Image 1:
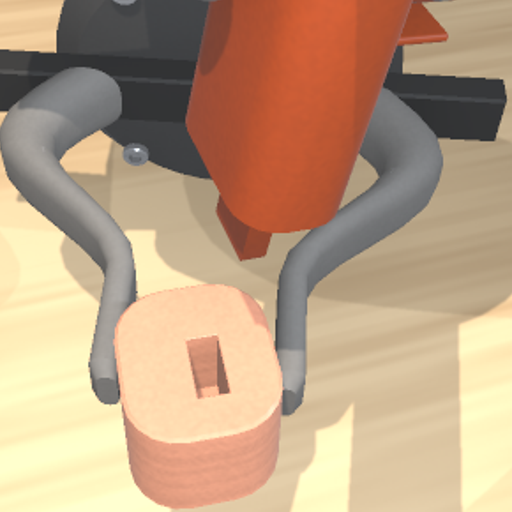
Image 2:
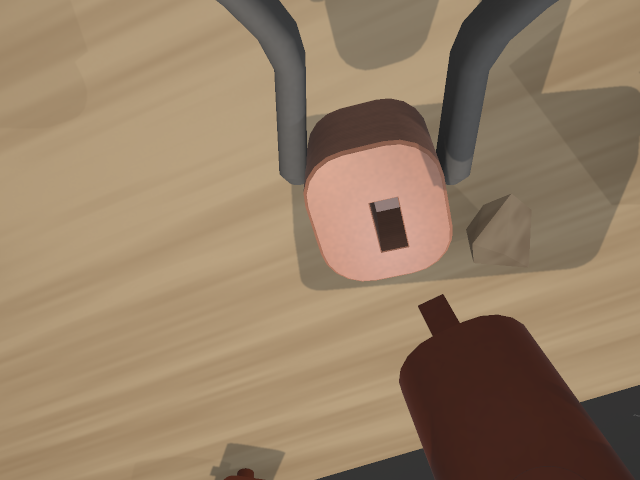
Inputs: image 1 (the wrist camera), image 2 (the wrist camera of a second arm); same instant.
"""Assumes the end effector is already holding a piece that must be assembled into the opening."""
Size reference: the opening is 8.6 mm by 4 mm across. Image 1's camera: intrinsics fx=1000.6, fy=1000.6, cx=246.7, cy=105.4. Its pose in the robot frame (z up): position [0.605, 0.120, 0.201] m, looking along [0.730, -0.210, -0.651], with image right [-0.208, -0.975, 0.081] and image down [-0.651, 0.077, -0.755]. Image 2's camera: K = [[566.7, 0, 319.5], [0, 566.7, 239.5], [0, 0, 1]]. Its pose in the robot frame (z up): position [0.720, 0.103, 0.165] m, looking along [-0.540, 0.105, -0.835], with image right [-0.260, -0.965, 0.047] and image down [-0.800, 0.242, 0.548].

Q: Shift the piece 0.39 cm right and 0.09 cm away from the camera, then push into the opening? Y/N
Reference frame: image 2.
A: No. That move goes the wrong way. Tilt the piece's rear end 10.3° left, pivoting on its tip. Turn it 10.2° clockwise, as seen from its rear end. Shift the piece 0.39 cm left and 0.09 cm away from the camera. Then slide it straight in.
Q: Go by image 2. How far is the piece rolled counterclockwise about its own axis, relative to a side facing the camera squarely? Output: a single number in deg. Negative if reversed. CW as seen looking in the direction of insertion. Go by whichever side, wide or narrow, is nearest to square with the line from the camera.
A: -1.9
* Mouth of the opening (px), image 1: (207, 365)
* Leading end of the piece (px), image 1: (239, 234)
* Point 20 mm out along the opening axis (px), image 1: (205, 259)
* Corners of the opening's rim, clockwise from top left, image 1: (185, 339), (217, 334), (230, 392), (197, 398)
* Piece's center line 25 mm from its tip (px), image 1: (289, 54)
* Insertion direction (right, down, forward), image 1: [-0.02, 0.75, 0.66]
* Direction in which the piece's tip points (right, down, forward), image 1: [-0.19, 0.76, 0.62]
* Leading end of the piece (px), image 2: (440, 322)
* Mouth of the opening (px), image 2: (389, 225)
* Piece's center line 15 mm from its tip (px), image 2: (498, 431)
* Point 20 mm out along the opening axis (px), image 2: (404, 319)
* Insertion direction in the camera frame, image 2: [0.02, -0.56, 0.83]
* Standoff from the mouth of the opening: 2.23 cm
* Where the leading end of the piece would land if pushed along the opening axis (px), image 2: (415, 215)
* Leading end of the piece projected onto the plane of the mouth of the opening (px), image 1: (237, 354)
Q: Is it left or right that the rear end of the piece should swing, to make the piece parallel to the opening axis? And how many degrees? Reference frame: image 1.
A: Left, 10.2°
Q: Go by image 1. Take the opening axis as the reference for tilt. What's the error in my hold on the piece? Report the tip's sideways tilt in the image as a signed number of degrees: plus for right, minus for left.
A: -10.2°
